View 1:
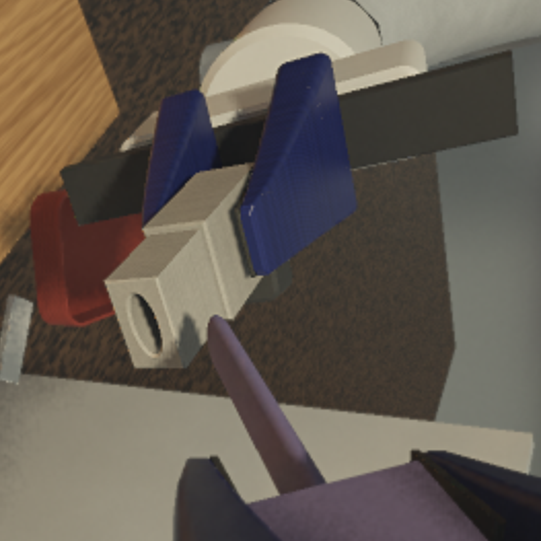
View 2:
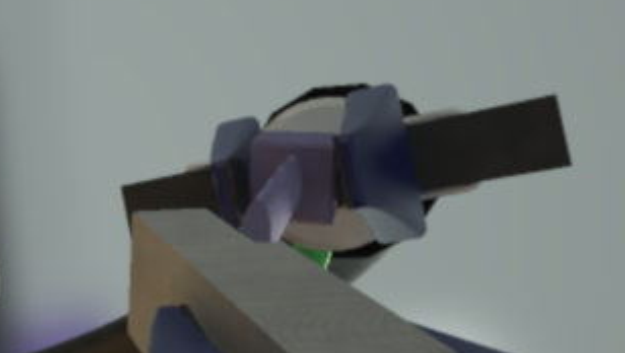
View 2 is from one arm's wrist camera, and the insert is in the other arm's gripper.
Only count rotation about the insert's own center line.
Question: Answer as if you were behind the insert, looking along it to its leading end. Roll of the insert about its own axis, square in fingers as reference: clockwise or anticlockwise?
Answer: anticlockwise
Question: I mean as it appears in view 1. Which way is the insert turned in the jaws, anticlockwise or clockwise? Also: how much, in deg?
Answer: anticlockwise, 16 degrees
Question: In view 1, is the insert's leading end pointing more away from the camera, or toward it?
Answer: away
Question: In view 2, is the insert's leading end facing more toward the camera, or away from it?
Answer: toward
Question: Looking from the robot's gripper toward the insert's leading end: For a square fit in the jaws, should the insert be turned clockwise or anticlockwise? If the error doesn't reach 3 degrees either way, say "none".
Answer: clockwise
